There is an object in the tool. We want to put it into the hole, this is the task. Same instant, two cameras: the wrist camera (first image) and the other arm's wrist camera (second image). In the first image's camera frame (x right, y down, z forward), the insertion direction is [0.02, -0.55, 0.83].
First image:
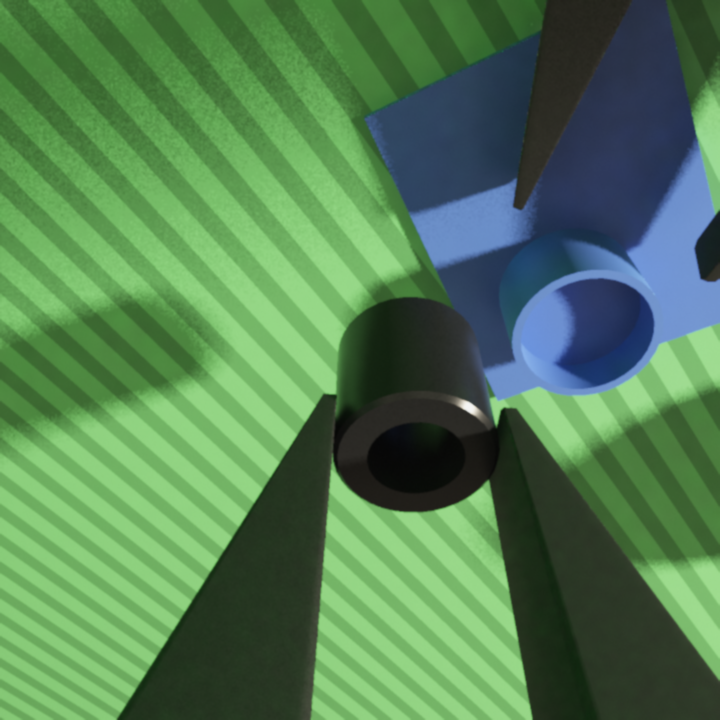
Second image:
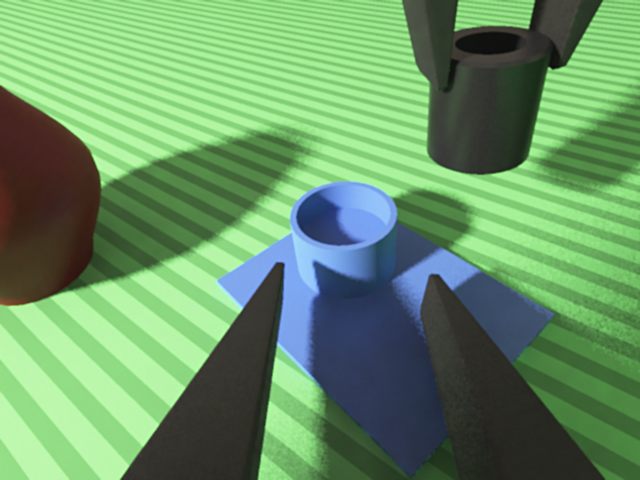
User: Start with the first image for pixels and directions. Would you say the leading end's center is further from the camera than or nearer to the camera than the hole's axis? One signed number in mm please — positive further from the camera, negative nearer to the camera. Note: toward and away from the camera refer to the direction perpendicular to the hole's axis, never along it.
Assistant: -16.6
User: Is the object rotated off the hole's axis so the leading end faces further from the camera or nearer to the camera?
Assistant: nearer
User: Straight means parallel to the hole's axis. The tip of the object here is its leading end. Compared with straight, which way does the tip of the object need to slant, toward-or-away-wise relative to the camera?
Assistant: Away from the camera
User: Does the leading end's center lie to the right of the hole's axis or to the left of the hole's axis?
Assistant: left
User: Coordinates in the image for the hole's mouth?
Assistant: (587, 336)
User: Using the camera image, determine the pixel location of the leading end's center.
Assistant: (407, 356)
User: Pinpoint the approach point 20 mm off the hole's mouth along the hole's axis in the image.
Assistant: (610, 388)
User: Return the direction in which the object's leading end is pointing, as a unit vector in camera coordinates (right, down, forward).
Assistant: [0.01, -0.59, 0.81]
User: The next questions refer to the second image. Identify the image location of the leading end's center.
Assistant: (476, 147)
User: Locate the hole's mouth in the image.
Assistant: (342, 212)
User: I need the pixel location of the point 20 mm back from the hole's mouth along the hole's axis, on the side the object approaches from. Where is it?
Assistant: (339, 158)
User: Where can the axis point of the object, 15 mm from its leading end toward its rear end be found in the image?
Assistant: (482, 99)
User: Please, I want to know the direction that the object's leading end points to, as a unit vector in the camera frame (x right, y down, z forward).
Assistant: [0.12, 0.75, 0.65]
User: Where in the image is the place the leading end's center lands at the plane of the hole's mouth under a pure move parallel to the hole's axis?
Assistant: (469, 189)
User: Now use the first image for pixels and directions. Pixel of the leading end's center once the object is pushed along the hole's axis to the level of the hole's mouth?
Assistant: (405, 318)
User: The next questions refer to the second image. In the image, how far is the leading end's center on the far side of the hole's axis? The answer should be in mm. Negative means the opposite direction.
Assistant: 14.2
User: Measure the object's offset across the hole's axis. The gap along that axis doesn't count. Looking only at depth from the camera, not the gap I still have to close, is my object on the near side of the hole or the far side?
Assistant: It's on the far side.
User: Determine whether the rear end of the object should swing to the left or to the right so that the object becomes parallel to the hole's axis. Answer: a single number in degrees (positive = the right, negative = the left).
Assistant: 2.0
